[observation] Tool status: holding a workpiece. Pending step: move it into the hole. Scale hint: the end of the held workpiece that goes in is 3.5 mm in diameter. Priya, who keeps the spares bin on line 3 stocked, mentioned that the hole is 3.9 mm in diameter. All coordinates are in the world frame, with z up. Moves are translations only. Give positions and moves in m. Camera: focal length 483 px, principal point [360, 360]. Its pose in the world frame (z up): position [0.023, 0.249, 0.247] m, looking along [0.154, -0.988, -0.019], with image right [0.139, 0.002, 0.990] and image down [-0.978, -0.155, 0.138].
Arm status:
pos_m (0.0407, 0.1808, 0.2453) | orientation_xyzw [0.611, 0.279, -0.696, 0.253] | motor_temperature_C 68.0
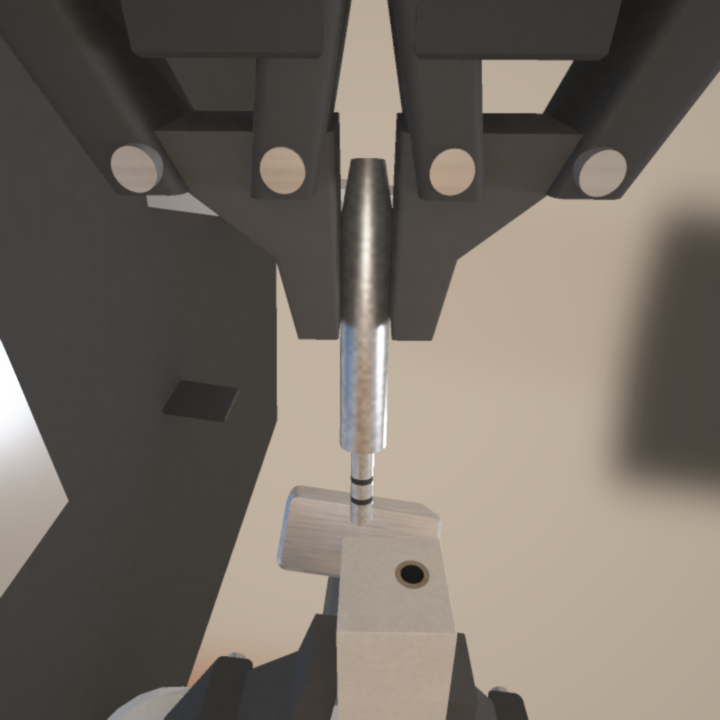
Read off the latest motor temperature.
68.0 C
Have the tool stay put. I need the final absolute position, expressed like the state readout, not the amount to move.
(0.0407, 0.1808, 0.2453)
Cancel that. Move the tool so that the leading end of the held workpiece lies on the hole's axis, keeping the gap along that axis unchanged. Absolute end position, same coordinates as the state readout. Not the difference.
(0.0403, 0.1831, 0.2539)
